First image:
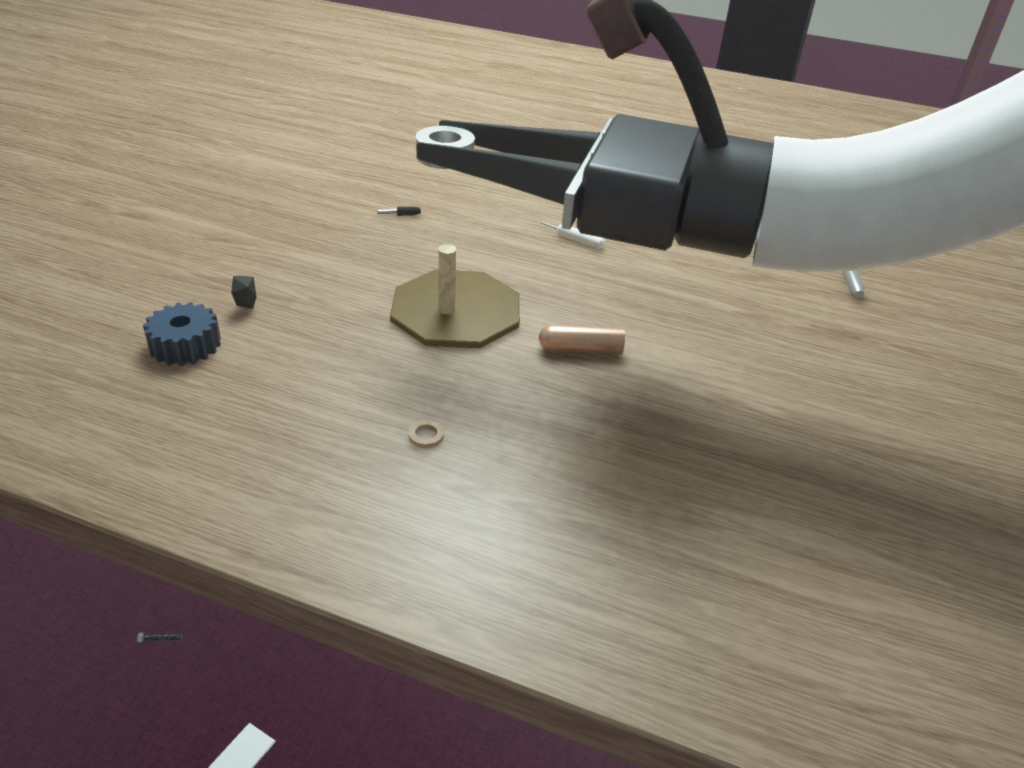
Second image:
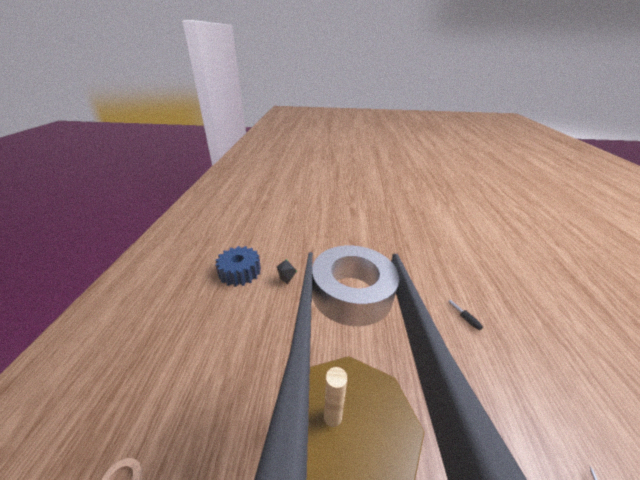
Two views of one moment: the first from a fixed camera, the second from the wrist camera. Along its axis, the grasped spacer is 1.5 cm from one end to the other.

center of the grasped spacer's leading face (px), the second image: (351, 293)

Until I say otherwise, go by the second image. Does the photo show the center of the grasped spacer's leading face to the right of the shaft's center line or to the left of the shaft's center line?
right

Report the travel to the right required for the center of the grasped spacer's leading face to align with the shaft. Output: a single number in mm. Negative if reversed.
-3.3
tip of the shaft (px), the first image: (447, 248)
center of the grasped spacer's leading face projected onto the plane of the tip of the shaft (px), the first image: (444, 245)

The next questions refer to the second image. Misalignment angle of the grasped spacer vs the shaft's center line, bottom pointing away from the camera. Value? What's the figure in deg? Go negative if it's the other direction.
0

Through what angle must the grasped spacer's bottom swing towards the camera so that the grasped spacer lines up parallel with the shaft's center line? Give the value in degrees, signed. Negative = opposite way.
0
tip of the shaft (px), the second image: (336, 377)
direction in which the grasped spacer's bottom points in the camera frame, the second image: [-0.05, 0.82, 0.57]
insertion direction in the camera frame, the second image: [-0.02, 0.82, 0.58]
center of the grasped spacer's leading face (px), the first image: (444, 157)
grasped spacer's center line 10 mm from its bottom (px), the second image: (354, 278)
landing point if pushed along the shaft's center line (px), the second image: (342, 371)

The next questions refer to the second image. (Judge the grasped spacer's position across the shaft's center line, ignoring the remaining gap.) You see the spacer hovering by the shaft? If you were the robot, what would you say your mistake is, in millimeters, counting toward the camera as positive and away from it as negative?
-4.5 mm
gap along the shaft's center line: 67.9 mm
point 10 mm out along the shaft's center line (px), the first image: (447, 236)
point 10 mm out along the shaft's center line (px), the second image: (337, 367)
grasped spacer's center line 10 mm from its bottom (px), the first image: (445, 143)

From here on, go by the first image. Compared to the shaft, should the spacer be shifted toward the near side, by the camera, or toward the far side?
Toward the near side, 5.1 mm.

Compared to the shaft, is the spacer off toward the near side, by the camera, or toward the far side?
Toward the far side, 5.1 mm.
